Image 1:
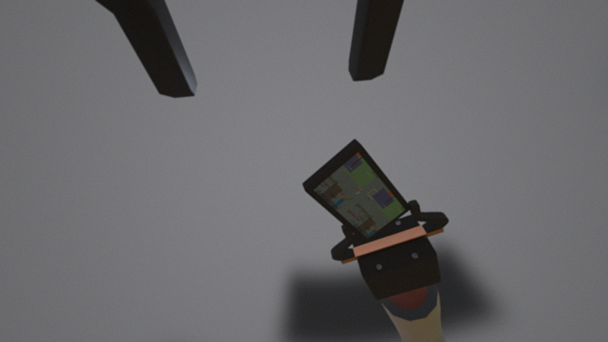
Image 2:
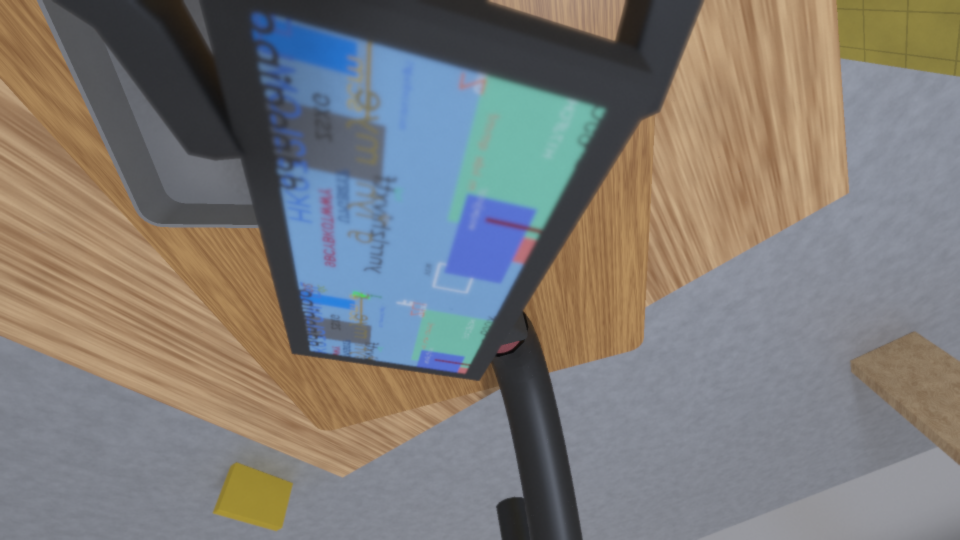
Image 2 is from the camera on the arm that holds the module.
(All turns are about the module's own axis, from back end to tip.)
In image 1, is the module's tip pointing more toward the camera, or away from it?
Toward

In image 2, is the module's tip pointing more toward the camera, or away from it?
Away

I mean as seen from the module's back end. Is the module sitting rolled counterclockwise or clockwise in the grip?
Clockwise

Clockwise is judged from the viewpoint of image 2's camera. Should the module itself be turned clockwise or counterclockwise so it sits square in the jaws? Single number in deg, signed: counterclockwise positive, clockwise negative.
11

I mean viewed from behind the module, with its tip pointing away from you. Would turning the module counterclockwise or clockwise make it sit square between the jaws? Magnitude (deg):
11° counterclockwise
